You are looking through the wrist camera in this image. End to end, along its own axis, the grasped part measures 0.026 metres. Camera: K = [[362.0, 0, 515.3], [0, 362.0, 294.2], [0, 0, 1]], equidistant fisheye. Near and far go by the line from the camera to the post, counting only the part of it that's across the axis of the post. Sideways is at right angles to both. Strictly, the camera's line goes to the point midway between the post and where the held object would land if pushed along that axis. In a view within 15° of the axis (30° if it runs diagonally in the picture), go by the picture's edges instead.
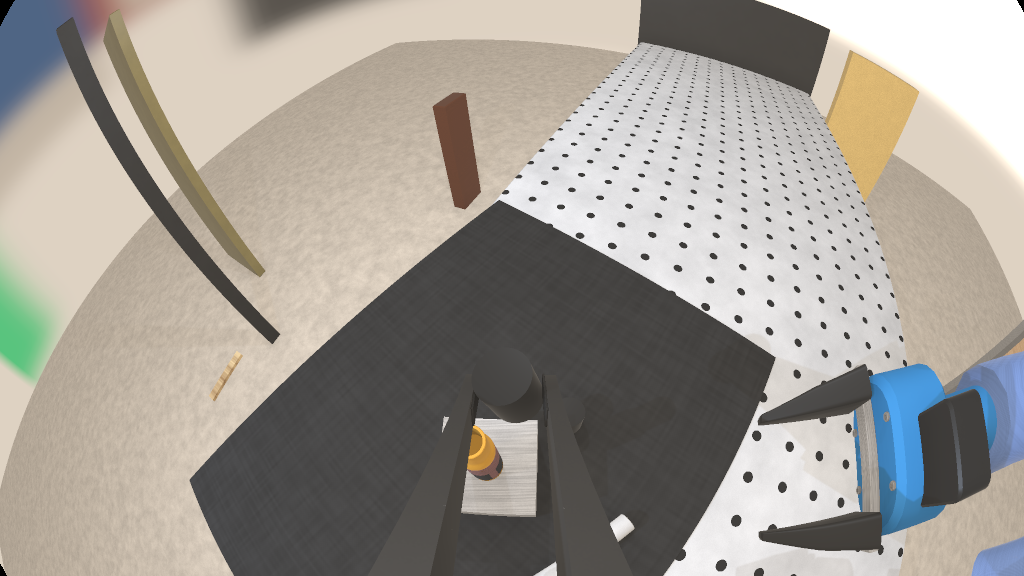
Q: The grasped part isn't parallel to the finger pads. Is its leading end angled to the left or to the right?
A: right
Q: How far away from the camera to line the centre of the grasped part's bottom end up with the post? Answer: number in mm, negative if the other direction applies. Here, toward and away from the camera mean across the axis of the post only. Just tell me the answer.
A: -3
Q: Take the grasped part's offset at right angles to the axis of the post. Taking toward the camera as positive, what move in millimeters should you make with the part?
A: 3 mm
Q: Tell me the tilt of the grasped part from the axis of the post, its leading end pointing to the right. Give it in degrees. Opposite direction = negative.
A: 10
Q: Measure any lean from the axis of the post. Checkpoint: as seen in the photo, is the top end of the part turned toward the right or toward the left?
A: left
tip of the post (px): (467, 441)
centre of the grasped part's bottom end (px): (517, 397)
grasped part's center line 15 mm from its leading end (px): (508, 385)
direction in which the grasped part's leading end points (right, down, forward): [0.24, 0.57, 0.79]
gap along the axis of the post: 23 mm
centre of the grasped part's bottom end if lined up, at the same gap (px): (457, 429)
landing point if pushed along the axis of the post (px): (519, 412)
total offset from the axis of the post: 30 mm
